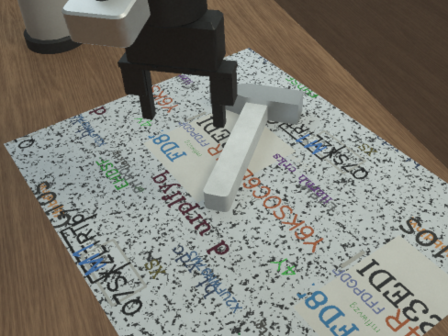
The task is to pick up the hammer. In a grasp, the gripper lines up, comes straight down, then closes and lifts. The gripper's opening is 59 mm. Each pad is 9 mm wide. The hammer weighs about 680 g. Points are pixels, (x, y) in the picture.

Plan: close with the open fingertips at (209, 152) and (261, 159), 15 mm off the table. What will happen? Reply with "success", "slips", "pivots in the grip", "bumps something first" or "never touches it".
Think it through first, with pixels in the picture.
Way in: clear.
The fingers overlap it by 8 mm from their tips.
Width at the pads: 26 mm
Once gripped, the pads press on it head-on.
Weight: about 680 g
Center of mass: (261, 106), 96 mm horizontally from the middle of where it's gripped
That's more twist than the pads can resist.
Answer: pivots in the grip
